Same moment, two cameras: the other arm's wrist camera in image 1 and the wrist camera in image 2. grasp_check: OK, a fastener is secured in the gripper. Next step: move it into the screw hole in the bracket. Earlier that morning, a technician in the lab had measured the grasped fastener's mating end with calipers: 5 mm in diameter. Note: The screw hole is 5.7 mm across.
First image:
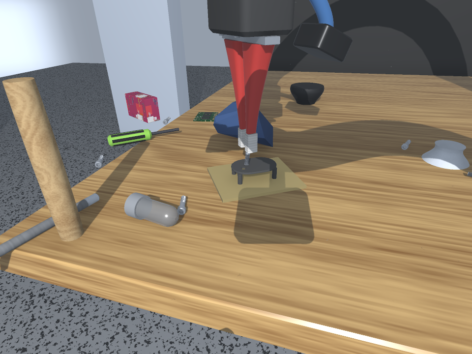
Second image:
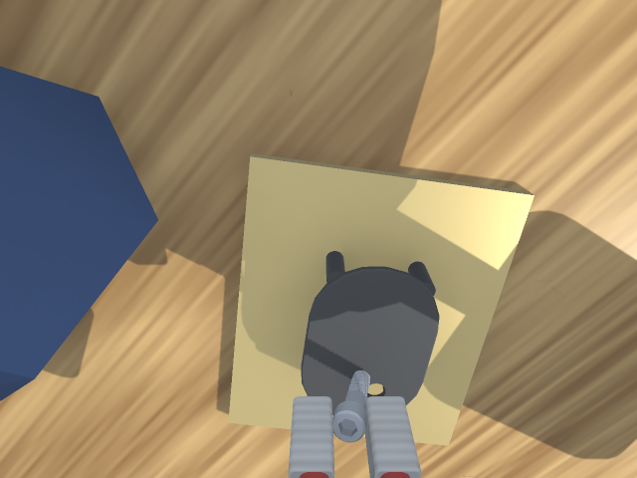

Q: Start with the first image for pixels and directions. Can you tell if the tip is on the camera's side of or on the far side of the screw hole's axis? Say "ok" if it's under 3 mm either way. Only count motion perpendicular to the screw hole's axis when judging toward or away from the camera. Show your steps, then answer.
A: The first image: tip at (246, 164), screw hole at (243, 168)
The second image: tip at (361, 378), screw hole at (375, 391)
Let g be the gap along the axis, d the offset away from the first image's camera, and s the offset to the right in the first image
s ≈ 3.0 mm
In the first image it looks 3.5 mm out along the axis: 0.89 g + 0.45 d = 3.5
In the second image it looks -3.2 mm across the axis (right is positive): -0.81 d + 0.58 s = -3.2
Solving: g = 0.8 mm, d = 6.1 mm
Answer: Far side
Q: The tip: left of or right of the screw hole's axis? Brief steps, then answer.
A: Tip at (246, 164), screw hole at (243, 168)
Gap along the axis ≈ 0.9 mm
Pushed straight in, it lands at (246, 165)
Its miss has a component of 2.9 px right
Scale that way ≈ 0.94 px/mm
Offset = 2.9 / 0.94 = 3.1 mm
Answer: Right
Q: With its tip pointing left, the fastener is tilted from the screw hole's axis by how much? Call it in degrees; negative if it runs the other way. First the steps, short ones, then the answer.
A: Tip at (246, 164)
10 mm back along its center line: (247, 155)
If it were straight, that would be at (246, 156)
The difference has a component of 1.2 px right
At about 0.94 px/mm, that's 1.2 / 0.94 = 1.3 mm
Its rear end leans asin(1.3 / 10) = 7° that way, so its tip points left
Answer: 7
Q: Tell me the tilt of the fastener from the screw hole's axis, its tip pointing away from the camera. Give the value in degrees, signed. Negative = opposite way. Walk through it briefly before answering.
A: If it were straight, the fastener would be seen about 64° from end-on
It's seen about 81° from end-on
Its rear end leans 81 - 64 = 17° away from the camera, so its tip points towards the camera
Answer: -17
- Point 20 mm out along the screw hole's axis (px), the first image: (243, 150)
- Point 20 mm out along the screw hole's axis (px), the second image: (384, 450)
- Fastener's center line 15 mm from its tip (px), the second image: (353, 406)
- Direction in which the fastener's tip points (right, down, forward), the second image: [0.21, -0.16, 0.96]
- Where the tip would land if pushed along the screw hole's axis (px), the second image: (361, 376)
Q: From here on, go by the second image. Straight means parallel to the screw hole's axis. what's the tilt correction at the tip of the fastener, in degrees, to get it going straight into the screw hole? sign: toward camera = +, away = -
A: +16°
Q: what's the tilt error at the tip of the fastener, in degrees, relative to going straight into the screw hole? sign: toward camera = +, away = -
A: -16°
